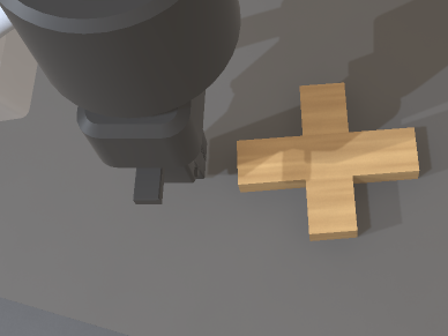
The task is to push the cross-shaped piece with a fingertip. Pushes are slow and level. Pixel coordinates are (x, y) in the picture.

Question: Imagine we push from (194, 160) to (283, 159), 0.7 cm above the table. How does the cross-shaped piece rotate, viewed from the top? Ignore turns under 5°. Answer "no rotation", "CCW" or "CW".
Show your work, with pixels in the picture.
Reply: In the picture, it goes mostly right.
The center of mass is at (327, 159).
The push's line passes through the center of mass.
Pushing right, through the center of mass, slides it with almost no turn.
Answer: no rotation
